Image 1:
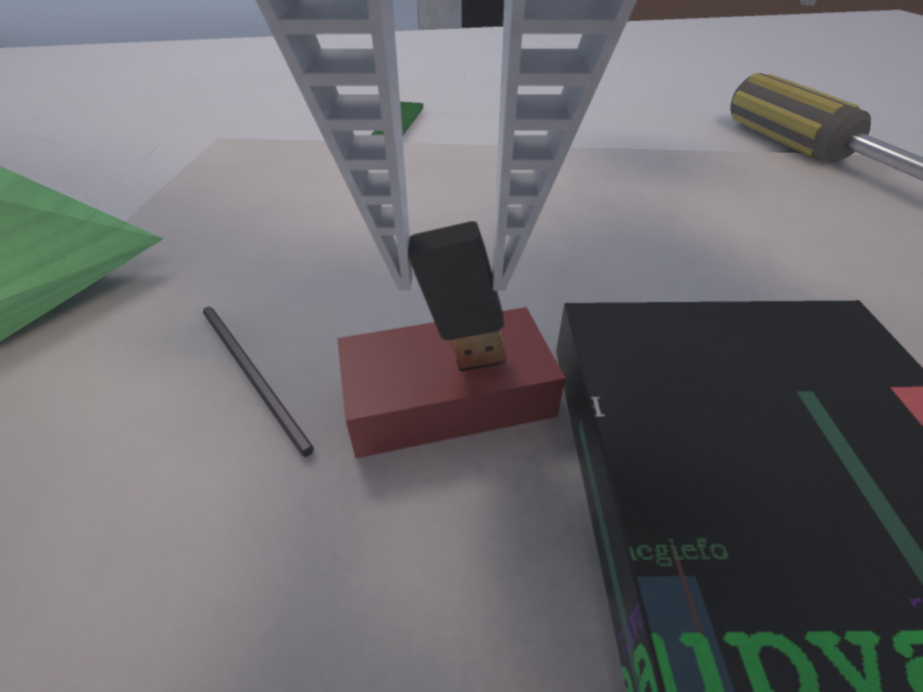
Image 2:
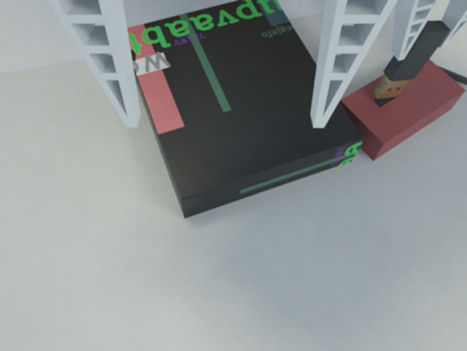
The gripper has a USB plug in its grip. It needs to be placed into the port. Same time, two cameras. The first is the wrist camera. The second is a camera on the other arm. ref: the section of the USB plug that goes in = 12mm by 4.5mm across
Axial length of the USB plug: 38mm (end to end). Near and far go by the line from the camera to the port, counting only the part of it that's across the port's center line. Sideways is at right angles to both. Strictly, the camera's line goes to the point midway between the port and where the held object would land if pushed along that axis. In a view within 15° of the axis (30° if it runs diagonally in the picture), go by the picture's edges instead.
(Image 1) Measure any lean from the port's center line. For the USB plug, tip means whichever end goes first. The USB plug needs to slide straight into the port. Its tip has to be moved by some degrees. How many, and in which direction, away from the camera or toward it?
4 degrees, toward the camera.

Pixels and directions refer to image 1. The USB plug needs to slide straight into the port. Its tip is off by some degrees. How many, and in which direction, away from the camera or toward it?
4 degrees, away from the camera.

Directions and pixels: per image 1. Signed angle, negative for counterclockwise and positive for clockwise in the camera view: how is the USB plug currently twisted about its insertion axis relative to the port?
14°

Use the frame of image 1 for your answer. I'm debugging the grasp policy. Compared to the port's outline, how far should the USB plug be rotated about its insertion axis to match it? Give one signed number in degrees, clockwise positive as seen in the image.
-14°

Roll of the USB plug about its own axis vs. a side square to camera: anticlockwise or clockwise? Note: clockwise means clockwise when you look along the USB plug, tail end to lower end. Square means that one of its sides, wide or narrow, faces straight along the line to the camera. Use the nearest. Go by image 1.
Clockwise

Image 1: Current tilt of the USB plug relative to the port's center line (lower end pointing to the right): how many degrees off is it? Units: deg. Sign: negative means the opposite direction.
14

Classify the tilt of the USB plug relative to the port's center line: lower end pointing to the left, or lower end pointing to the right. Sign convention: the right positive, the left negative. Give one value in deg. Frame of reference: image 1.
14

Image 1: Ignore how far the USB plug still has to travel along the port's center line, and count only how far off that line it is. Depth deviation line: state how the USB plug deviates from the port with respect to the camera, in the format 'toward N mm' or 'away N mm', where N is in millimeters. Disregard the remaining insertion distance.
toward 0.8 mm

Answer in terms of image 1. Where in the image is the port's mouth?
x=481, y=360

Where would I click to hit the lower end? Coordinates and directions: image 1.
x=483, y=358

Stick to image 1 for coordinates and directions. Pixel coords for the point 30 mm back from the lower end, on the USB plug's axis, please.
x=452, y=268

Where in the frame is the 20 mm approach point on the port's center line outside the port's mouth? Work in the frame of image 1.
x=482, y=300

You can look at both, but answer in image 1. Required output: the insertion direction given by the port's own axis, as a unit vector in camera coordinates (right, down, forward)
[0.01, 0.73, 0.69]

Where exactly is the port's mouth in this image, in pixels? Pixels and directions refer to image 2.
x=385, y=97

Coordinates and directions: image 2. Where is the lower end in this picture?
x=385, y=94

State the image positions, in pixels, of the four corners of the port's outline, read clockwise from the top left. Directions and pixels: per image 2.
x=372, y=100, x=391, y=88, x=399, y=95, x=379, y=107

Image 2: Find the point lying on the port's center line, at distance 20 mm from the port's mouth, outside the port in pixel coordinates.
x=401, y=68

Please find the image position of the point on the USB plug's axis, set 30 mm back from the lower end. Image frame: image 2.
x=421, y=42

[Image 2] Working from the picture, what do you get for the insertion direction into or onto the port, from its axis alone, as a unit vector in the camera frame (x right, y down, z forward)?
[-0.03, 0.47, 0.88]

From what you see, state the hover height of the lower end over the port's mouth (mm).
1.7 mm

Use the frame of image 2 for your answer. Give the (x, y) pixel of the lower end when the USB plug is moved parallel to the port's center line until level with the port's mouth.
x=383, y=96

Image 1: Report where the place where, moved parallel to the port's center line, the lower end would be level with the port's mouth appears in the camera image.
x=483, y=363

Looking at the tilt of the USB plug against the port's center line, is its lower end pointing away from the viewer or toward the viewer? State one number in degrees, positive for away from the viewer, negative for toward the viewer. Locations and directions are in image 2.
-13

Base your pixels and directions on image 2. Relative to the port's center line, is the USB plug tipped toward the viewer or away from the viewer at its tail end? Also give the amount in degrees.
Away, 13 deg
